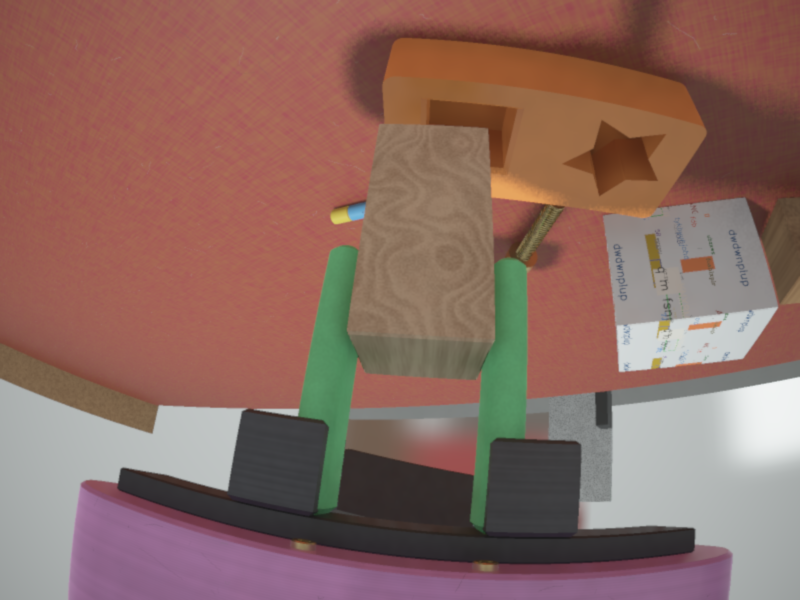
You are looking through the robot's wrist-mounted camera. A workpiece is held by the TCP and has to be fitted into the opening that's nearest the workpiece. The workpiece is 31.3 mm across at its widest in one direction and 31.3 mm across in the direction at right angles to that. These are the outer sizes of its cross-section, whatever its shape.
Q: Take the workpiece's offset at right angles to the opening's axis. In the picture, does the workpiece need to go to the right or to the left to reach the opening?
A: It needs to go to the right.
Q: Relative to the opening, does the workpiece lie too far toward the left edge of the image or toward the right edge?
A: It lies too far toward the left edge.
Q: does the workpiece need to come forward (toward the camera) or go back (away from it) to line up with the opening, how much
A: back, 18 mm
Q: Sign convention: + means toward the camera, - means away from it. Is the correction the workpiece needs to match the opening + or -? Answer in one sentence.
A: The correction is -.
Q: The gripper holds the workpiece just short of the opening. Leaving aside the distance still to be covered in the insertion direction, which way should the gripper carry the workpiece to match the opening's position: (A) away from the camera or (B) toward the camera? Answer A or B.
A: A
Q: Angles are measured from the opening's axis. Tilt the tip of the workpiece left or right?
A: Right
